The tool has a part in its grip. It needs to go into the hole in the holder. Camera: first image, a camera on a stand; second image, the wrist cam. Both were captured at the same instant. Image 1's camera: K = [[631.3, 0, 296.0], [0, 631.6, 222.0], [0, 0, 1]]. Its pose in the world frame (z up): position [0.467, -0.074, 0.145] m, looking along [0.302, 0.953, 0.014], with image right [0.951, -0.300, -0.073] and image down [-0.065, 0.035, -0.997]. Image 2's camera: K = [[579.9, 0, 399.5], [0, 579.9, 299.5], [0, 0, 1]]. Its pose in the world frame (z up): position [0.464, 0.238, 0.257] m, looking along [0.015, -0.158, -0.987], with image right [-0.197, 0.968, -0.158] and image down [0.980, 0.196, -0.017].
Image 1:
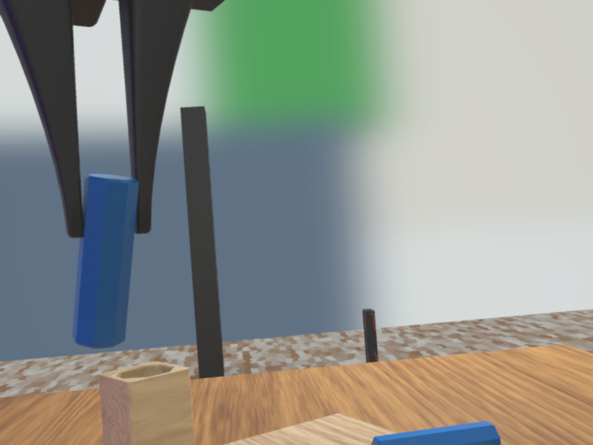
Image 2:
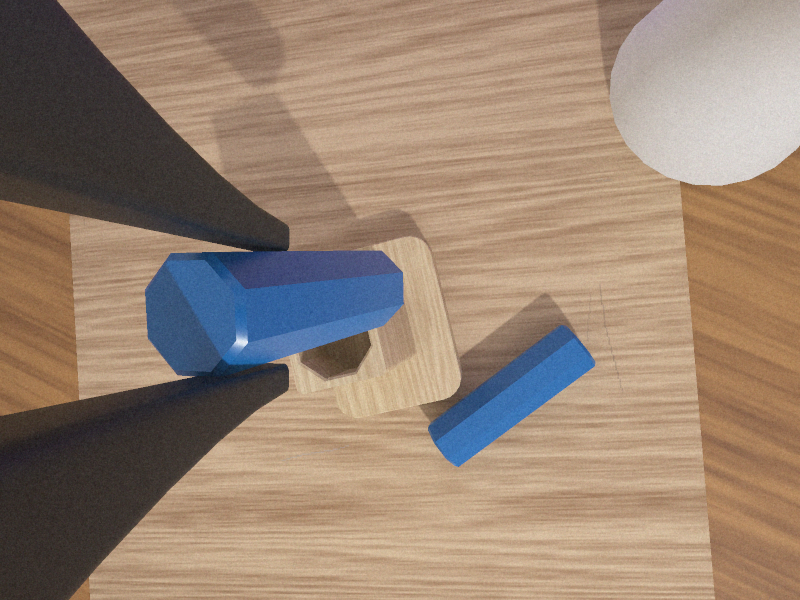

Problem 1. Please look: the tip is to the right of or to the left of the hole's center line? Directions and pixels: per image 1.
left
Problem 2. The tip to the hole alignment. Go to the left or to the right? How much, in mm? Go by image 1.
right, 17 mm
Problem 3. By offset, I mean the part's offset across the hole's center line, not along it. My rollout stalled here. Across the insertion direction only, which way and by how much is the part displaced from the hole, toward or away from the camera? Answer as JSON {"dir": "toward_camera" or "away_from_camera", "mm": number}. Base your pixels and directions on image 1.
{"dir": "away_from_camera", "mm": 11}
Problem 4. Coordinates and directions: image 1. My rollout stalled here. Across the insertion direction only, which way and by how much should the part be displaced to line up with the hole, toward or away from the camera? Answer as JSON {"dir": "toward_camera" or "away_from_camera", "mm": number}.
{"dir": "toward_camera", "mm": 11}
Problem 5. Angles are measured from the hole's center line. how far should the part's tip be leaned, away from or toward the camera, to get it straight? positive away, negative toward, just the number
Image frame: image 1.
-11°
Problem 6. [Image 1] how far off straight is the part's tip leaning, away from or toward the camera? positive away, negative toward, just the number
+11°
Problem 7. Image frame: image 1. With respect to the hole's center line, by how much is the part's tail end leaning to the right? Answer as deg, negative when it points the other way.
+8
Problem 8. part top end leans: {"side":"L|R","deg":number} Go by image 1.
{"side":"R","deg":8}
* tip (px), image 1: [98, 341]
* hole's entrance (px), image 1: [143, 371]
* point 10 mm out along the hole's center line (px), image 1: [142, 346]
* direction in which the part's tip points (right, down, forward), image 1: [-0.12, 0.98, 0.13]
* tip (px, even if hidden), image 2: [370, 287]
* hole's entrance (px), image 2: [331, 338]
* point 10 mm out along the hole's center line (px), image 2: [321, 340]
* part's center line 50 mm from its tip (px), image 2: [260, 304]
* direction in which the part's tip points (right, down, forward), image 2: [0.36, -0.08, 0.93]
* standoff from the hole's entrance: 13 mm
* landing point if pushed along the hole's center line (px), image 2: [379, 289]
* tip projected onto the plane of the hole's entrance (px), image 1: [100, 371]
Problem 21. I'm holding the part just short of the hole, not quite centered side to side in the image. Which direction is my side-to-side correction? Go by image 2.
Leftward.
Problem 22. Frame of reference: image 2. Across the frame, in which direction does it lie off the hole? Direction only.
right
